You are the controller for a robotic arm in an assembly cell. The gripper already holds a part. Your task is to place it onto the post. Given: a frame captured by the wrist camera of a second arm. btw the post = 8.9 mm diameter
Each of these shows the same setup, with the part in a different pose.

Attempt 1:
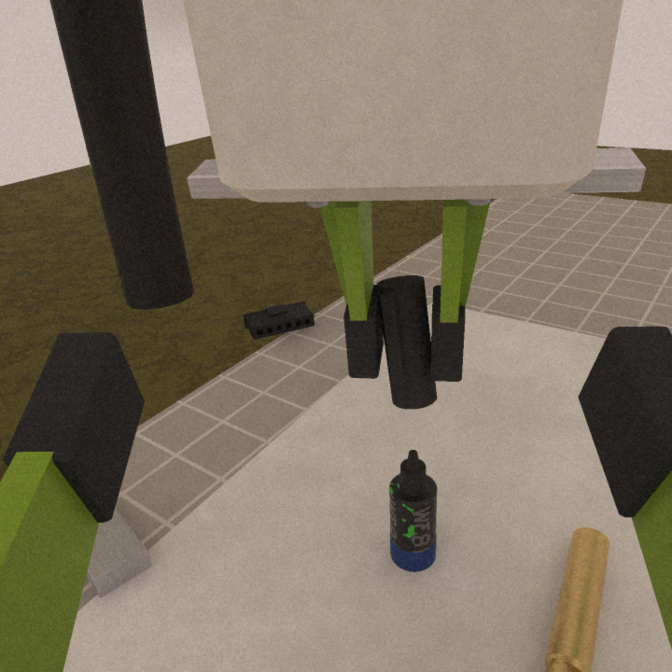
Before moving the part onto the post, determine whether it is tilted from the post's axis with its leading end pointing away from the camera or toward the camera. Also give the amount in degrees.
10° toward
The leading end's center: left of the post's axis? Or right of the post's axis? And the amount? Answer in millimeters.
0.4 mm right
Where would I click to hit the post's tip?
x=413, y=452
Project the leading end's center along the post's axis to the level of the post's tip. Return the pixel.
x=414, y=442

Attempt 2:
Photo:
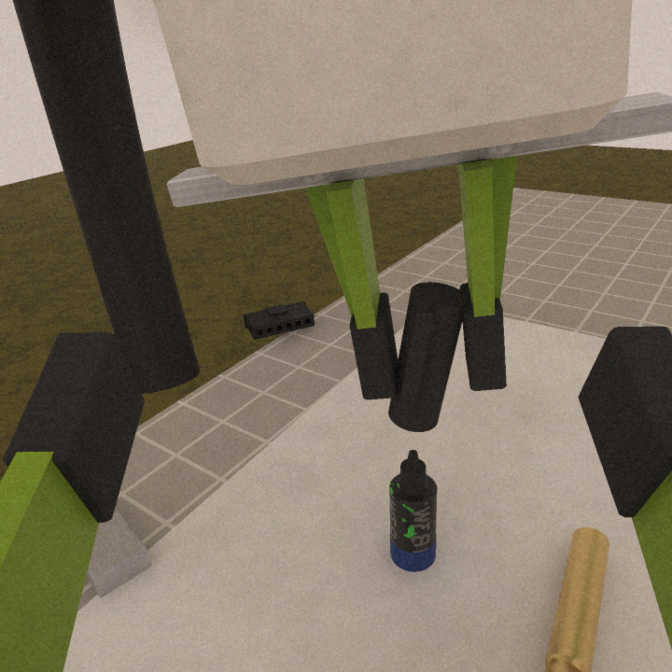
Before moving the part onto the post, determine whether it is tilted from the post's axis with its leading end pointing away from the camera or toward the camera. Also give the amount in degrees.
1° away
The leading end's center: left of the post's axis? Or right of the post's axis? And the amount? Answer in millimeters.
0.1 mm left
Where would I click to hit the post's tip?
x=413, y=452
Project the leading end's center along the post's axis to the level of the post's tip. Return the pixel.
x=412, y=481
